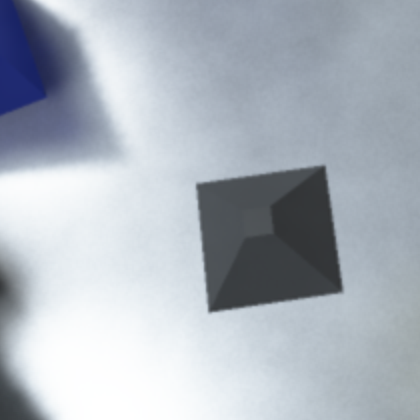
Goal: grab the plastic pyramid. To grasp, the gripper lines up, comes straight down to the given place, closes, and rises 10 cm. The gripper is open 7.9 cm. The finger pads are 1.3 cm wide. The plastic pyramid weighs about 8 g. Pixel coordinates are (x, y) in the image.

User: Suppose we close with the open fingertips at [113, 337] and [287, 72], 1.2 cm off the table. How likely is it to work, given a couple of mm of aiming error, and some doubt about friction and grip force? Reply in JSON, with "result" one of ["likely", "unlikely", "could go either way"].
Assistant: {"result": "unlikely"}
